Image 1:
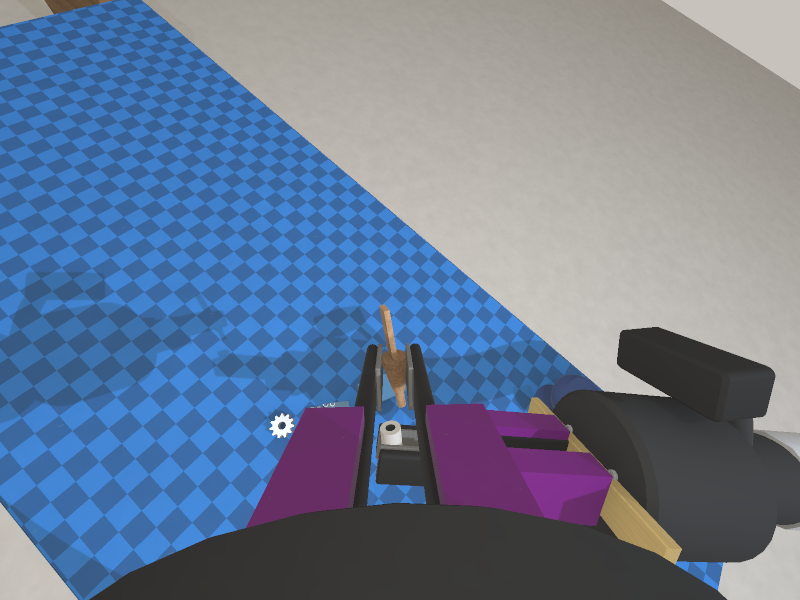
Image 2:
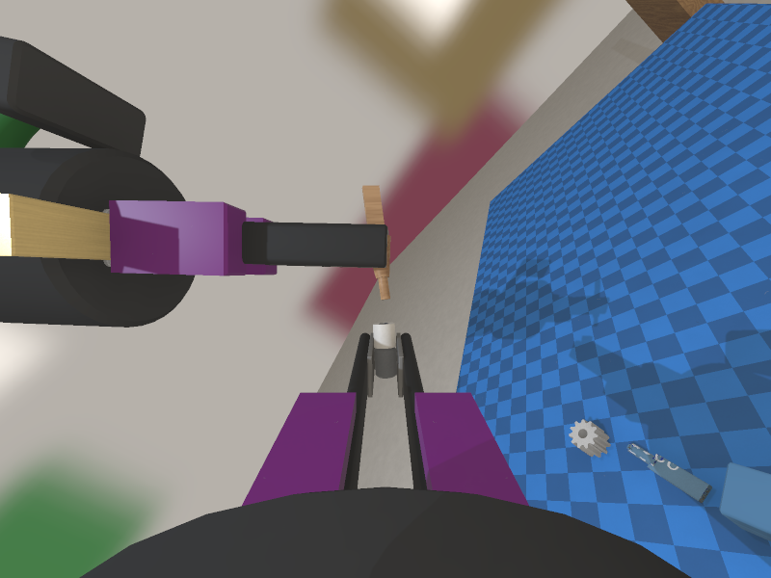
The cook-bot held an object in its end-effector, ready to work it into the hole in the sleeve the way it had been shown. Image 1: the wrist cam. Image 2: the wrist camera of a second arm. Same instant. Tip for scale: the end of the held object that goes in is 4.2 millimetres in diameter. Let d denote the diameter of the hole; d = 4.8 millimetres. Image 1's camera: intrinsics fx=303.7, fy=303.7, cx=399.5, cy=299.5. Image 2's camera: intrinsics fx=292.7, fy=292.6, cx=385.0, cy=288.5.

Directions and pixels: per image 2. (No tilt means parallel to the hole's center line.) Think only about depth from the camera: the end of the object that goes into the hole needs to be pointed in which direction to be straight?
Away from the camera
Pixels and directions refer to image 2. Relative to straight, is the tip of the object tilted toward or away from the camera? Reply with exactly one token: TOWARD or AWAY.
TOWARD
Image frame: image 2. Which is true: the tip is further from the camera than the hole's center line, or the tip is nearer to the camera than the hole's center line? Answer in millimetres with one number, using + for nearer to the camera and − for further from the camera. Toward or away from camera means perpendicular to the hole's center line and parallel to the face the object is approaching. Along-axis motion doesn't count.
6.6
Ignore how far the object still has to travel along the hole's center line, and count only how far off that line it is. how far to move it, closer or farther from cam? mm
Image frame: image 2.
farther, 6.6 mm
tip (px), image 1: (401, 404)
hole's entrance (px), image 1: (390, 427)
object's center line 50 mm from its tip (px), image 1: (384, 311)
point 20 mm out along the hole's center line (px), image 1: (386, 392)
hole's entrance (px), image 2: (383, 323)
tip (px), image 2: (385, 299)
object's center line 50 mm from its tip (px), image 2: (370, 189)
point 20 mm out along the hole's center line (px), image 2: (381, 280)
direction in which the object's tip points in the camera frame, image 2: [0.13, 0.99, -0.09]
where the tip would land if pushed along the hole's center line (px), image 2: (387, 324)
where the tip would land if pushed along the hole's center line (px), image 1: (403, 423)
